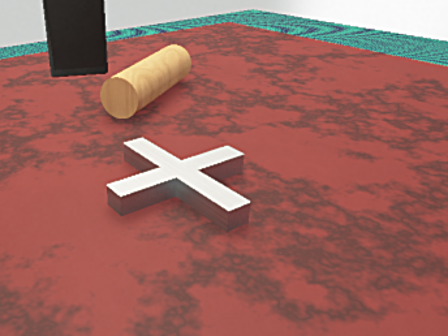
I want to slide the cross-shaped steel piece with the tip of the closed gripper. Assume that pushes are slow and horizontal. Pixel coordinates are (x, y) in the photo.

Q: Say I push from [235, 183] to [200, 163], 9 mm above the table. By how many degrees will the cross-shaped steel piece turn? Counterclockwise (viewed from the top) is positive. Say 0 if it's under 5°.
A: 21
